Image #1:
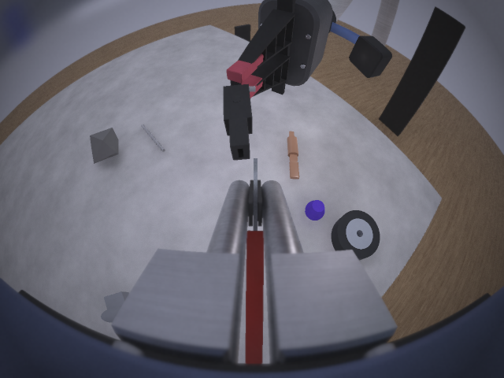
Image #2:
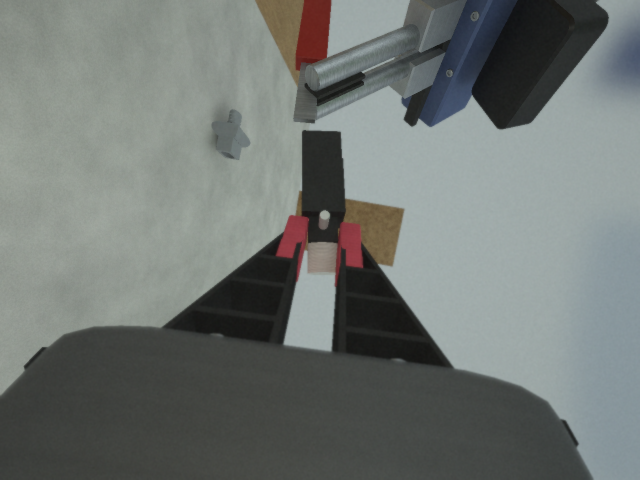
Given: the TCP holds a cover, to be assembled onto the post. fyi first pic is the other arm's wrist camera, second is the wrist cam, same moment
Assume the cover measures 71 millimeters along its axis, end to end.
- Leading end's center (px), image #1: x=240, y=153
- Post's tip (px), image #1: x=255, y=162
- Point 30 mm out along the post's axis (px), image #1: x=255, y=124
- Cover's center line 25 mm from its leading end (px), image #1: x=238, y=118
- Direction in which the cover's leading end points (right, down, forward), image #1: [0.08, 0.96, -0.28]
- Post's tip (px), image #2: x=304, y=120
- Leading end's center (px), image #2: x=321, y=137
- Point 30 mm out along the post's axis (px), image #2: x=298, y=168
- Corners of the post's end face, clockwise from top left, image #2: x=293, y=117, x=315, y=119, x=314, y=123, x=293, y=121
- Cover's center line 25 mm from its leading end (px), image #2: x=321, y=179
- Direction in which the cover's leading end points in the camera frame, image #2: [-0.01, -0.92, 0.39]
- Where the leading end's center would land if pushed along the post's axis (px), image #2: x=321, y=135
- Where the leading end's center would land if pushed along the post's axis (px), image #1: x=240, y=155
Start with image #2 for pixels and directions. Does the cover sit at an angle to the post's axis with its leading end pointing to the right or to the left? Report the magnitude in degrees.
Left, 5°
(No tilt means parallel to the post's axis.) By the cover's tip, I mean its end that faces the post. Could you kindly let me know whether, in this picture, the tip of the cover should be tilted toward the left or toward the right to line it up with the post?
The tip should be tilted toward the right.
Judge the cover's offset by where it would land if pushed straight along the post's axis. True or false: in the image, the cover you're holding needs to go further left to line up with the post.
True
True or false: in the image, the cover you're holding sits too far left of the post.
False
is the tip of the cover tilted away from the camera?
no
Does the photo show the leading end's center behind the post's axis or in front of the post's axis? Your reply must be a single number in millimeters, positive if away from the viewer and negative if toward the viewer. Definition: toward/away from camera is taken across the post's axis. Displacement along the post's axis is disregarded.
8
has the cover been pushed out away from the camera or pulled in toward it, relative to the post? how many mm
pushed out away from the camera, 8 mm
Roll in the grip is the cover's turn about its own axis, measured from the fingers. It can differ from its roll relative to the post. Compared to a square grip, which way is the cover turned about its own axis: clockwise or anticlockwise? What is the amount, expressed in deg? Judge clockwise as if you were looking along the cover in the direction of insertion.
Clockwise, 1°
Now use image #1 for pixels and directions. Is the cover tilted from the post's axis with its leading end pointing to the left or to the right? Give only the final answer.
Right
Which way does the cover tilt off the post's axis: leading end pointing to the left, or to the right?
Right
